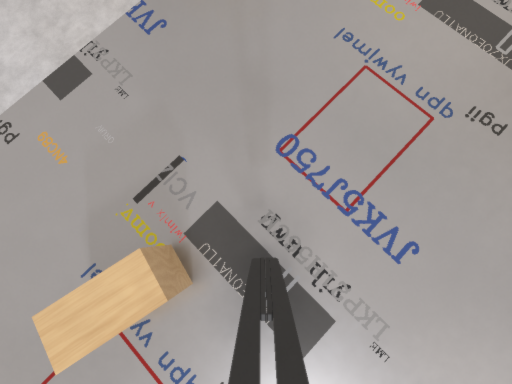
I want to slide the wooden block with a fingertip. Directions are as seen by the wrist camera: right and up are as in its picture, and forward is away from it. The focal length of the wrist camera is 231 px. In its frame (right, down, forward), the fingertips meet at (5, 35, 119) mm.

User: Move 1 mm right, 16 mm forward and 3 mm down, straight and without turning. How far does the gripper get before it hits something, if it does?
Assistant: All the way

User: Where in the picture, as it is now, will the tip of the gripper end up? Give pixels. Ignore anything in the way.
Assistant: (264, 257)

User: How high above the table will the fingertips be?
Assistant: 9 mm

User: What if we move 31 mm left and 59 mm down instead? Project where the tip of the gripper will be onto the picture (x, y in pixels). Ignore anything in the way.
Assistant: (205, 375)

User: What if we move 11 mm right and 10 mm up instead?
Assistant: (285, 242)
